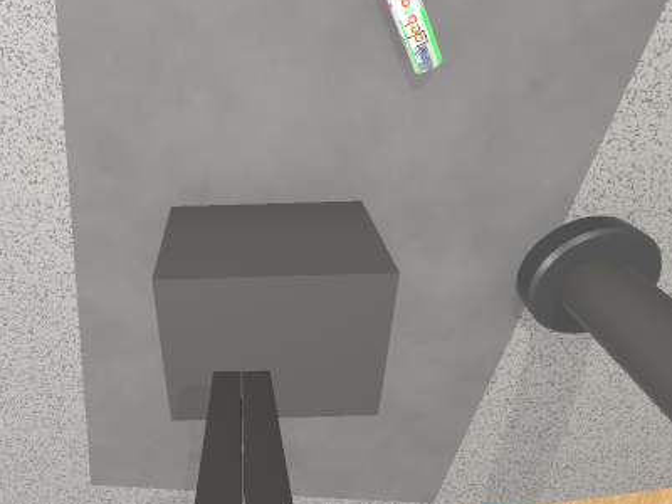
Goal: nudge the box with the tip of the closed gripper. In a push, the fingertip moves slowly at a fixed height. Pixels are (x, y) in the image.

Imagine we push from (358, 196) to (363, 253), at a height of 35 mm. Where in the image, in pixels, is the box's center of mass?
(270, 306)

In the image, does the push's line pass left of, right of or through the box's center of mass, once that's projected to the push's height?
Right of it

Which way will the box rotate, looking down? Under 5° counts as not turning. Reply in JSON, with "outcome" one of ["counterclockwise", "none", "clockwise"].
{"outcome": "clockwise"}
